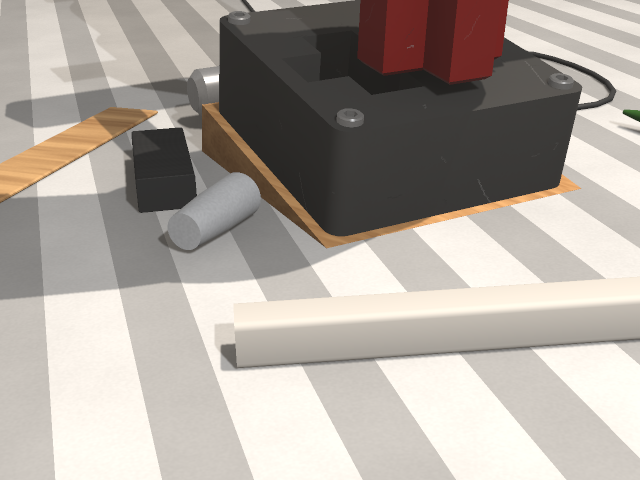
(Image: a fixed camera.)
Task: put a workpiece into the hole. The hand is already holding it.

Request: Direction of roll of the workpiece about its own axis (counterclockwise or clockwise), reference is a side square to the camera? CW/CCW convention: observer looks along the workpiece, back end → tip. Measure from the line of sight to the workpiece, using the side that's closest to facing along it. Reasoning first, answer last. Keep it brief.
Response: Across its tip, its midline runs from [373, 69] to [483, 53]
Square to the camera, that would run from [364, 56] to [495, 66]
So it's rolled about 35° counterclockwise
So: counterclockwise
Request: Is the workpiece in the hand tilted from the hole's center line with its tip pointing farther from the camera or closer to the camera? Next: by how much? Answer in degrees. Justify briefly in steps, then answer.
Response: If it were straight, the workpiece would be seen about 68° from end-on
It's seen about 72° from end-on
Its back end leans 72 - 68 = 4° farther from the camera, so its tip points closer to the camera
So: closer, 4 deg
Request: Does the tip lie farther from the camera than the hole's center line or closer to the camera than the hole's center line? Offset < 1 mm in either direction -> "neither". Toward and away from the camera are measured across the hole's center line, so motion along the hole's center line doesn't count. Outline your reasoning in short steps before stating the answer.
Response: Tip at [429, 61], hole at [360, 60]
Gap along the axis ≈ 2.9 mm
Pushed straight in, it lands at [428, 71]
Its miss has a component of 3.8 px closer to the camera
Scale that way ≈ 1.47 px/mm
Offset = 3.8 / 1.47 = 2.6 mm
So: closer
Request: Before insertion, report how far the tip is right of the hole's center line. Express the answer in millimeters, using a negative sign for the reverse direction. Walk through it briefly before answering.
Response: Tip at [429, 61], hole at [360, 60]
Gap along the axis ≈ 2.9 mm
Pushed straight in, it lands at [428, 71]
Its miss has a component of 68.4 px right
Scale that way ≈ 3.7 px/mm
Offset = 68.4 / 3.7 = 18.5 mm
So: 18.5
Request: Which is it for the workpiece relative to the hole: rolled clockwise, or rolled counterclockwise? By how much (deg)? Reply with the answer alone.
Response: 0 deg
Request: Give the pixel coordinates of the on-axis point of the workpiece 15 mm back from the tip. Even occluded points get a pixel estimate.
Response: [434, 5]
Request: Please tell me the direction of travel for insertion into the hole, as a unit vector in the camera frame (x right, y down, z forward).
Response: [-0.06, 0.83, 0.55]
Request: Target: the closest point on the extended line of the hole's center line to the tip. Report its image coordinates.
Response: [361, 50]
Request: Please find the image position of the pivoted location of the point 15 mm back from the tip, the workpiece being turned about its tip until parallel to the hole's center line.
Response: [437, 7]
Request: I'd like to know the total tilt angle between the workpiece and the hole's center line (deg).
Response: 5 deg
